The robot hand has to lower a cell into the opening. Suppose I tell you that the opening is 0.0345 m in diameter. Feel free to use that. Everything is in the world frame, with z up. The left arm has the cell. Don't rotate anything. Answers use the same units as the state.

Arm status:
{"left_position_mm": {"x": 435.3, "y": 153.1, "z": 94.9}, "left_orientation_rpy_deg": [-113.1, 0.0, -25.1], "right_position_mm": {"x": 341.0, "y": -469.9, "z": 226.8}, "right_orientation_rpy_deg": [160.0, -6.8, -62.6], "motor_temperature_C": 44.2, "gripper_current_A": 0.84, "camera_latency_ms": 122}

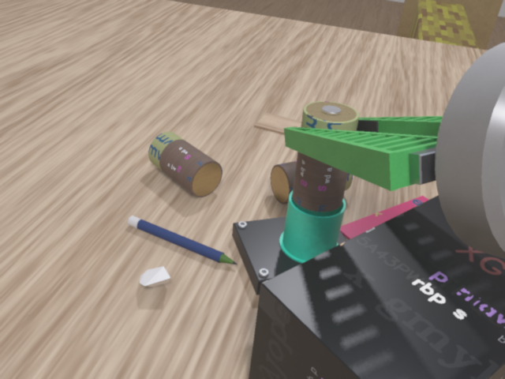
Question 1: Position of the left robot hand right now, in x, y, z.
{"x": 435.3, "y": 153.1, "z": 94.9}
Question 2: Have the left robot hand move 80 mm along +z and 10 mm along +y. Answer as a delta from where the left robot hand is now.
{"x": 0.0, "y": 10.0, "z": 80.0}
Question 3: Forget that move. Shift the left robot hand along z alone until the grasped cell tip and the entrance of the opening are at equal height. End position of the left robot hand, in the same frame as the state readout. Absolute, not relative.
{"x": 435.3, "y": 153.1, "z": 93.0}
